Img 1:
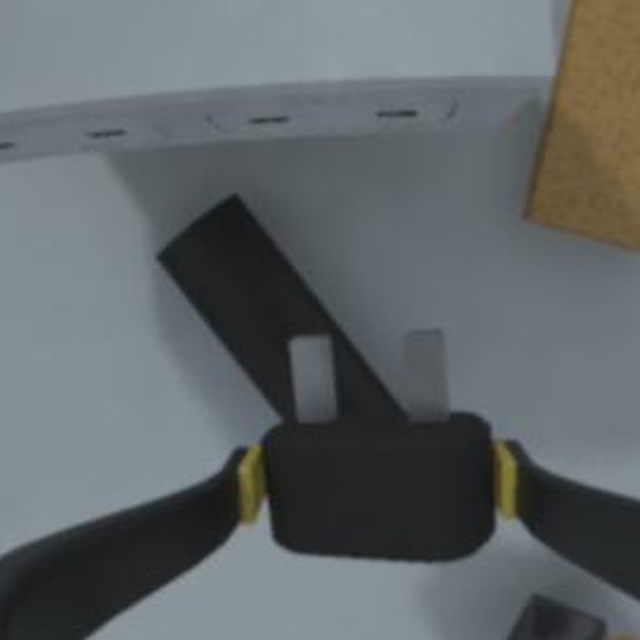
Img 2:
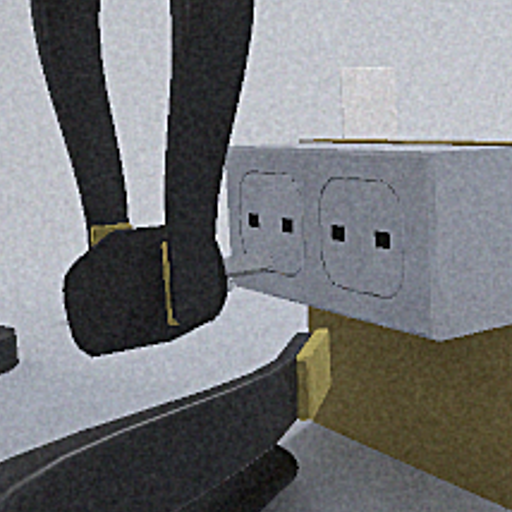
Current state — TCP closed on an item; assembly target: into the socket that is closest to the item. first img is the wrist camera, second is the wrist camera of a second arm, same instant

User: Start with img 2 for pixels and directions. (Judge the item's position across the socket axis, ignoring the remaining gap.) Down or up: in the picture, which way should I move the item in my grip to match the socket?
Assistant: up

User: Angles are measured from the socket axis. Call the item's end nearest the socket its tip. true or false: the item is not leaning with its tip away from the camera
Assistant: false

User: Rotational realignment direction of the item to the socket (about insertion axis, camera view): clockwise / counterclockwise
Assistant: clockwise

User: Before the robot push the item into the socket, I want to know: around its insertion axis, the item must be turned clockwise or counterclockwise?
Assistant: Clockwise

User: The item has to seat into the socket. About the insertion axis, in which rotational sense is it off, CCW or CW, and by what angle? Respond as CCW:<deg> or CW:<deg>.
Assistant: CCW:22

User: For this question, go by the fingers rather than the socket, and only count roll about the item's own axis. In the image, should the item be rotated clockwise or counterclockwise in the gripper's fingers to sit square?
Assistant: clockwise

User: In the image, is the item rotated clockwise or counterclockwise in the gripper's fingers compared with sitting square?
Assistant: counterclockwise

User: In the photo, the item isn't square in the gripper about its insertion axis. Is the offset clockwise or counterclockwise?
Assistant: Counterclockwise

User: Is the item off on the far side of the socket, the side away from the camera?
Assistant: No

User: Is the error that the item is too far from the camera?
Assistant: No

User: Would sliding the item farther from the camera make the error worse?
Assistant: No
